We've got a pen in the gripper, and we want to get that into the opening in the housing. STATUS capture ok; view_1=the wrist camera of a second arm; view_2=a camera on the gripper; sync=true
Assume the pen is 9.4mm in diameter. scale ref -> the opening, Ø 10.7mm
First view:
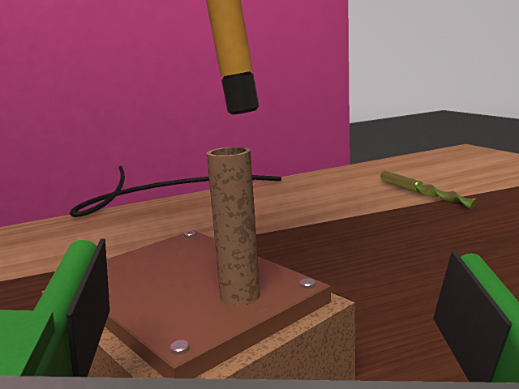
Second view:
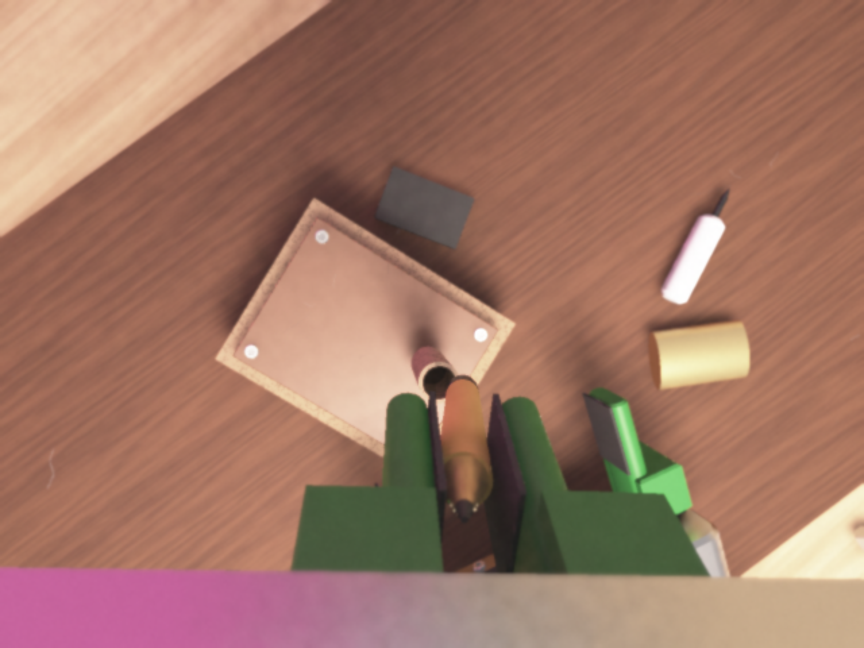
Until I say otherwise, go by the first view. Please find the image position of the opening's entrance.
(228, 151)
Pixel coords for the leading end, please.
(243, 112)
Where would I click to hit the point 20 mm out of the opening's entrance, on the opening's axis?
(223, 84)
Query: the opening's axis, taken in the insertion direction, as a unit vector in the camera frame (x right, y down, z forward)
[0.06, 0.96, 0.29]
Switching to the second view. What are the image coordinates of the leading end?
(462, 389)
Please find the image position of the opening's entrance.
(439, 382)
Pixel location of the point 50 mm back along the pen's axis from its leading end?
(463, 424)
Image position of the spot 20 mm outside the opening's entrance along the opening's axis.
(445, 393)
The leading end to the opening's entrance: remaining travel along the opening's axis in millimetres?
11.8 mm
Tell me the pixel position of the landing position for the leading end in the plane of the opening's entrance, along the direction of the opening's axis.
(457, 383)
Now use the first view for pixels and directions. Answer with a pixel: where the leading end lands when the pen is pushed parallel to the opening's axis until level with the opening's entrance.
(246, 151)
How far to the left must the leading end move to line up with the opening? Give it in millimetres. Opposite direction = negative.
5.4
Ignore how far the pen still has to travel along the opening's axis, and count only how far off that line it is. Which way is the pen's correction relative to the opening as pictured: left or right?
Left
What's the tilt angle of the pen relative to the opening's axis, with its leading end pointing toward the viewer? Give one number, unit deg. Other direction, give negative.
3
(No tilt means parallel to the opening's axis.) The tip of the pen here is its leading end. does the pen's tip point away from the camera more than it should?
no
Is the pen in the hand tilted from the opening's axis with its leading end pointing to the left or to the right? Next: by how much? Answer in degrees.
right, 6°
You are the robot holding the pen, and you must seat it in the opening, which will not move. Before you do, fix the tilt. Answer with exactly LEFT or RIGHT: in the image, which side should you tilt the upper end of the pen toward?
RIGHT
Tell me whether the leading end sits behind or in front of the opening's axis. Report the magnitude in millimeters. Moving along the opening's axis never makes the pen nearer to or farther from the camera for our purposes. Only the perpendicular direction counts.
in front, 2.4 mm
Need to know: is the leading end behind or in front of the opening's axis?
in front
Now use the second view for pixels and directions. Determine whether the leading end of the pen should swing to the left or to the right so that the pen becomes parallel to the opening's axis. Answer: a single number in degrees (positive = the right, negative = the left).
-7
